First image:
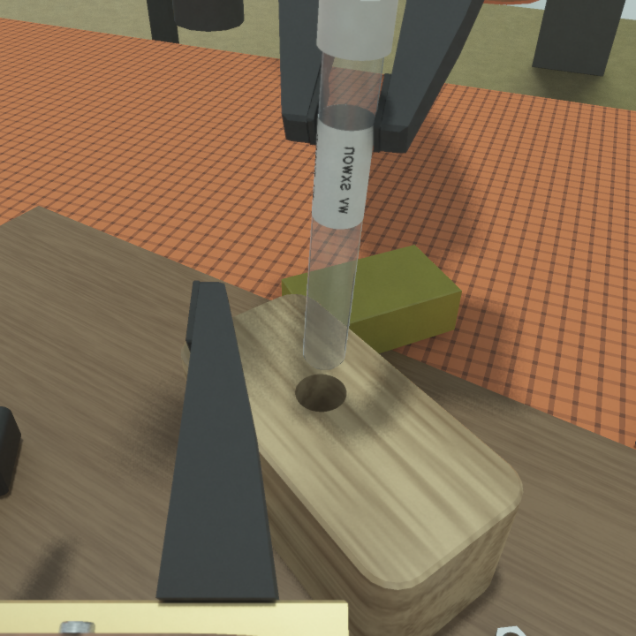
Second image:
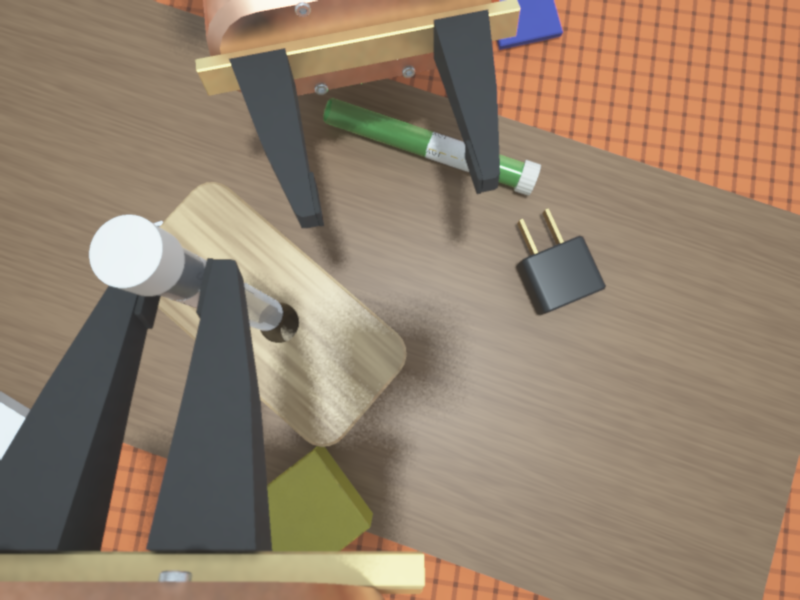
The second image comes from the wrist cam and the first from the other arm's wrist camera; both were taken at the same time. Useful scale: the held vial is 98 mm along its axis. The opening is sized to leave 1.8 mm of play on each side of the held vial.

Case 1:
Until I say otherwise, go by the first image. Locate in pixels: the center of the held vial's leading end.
(323, 355)
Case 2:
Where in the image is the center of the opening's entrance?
(320, 392)
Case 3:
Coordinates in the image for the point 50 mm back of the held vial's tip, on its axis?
(338, 207)
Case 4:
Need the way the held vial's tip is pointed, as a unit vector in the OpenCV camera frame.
[-0.07, 0.73, 0.68]
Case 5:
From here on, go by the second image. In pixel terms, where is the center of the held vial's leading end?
(266, 314)
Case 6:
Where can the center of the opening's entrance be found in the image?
(278, 322)
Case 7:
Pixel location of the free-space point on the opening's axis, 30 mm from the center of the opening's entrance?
(260, 316)
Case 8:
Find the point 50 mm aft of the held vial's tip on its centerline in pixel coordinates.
(215, 291)
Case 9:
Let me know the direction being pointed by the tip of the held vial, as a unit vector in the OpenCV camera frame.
[0.06, 0.17, 0.98]
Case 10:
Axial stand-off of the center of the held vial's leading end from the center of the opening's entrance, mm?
17.3 mm
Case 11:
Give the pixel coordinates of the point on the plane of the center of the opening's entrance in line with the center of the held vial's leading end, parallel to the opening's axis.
(276, 317)
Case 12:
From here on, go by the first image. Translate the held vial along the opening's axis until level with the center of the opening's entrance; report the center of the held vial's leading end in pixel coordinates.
(322, 397)
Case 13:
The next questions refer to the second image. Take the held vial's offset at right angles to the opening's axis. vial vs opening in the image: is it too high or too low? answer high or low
high
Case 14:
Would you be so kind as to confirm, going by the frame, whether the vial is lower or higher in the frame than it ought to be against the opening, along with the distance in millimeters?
Higher, 1.9 mm
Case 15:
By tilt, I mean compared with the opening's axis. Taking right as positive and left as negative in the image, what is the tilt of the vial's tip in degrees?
3°
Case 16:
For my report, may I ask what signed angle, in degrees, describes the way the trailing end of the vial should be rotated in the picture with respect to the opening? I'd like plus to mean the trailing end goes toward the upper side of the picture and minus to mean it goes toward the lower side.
-2°
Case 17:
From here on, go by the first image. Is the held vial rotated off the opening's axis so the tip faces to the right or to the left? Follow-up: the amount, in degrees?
left, 3 deg
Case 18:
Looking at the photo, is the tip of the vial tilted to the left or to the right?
To the left.
